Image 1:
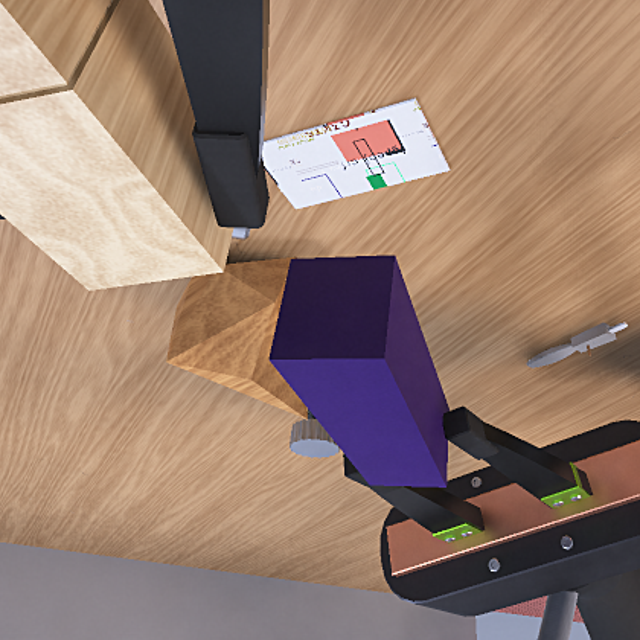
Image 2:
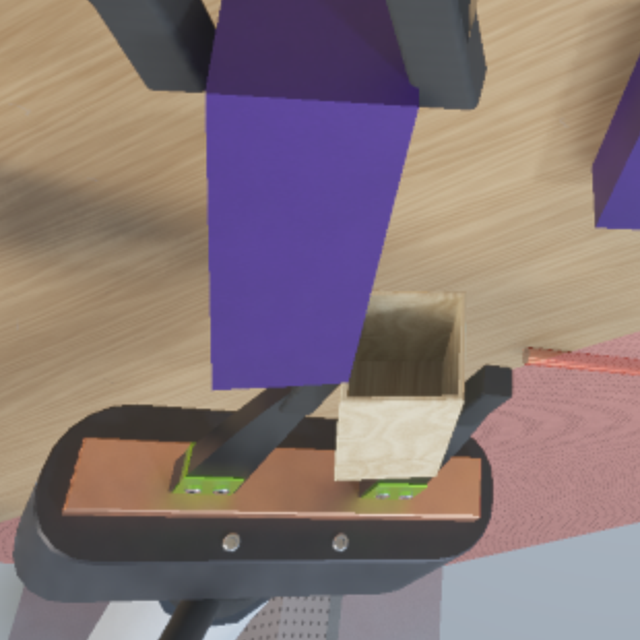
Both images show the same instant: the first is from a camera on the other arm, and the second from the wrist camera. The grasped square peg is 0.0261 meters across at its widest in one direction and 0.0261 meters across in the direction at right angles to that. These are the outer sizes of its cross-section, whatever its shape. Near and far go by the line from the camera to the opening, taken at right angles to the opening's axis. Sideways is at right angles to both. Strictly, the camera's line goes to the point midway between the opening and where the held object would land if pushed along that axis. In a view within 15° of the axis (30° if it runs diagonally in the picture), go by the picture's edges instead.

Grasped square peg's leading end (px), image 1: [334, 305]
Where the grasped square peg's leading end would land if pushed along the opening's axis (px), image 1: [289, 234]
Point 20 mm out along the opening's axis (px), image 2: [414, 311]
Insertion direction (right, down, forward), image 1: [-0.23, -0.64, -0.73]
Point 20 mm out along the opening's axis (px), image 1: [216, 274]
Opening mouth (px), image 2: [407, 344]
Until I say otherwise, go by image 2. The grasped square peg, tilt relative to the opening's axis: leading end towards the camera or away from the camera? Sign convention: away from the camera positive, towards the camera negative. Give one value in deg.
-1.2
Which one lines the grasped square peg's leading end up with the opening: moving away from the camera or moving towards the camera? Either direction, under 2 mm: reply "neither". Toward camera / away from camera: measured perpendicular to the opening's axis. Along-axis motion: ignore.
Away
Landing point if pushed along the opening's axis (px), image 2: [288, 373]
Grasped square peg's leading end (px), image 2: [286, 327]
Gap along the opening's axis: 27.8 mm
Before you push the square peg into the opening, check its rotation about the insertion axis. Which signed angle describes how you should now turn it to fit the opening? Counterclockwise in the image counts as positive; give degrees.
-4.2°
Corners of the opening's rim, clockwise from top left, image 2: [358, 294], [462, 296], [458, 395], [346, 397]
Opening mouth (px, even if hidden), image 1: [174, 223]
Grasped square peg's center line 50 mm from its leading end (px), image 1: [380, 389]
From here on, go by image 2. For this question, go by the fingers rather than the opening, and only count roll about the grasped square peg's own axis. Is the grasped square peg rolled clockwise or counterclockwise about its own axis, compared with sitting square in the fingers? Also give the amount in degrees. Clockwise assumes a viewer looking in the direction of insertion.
Counterclockwise, 14.3 degrees
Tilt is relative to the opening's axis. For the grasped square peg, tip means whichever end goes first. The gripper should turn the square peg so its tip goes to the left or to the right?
So the tip goes to the right.
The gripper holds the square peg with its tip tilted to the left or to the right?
The tip is tilted to the left.
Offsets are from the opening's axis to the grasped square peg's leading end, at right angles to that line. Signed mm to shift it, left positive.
-27.2 mm
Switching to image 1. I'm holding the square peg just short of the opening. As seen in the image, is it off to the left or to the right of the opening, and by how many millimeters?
To the right, 16.9 mm
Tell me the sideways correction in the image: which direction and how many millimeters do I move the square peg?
Left, 16.9 mm
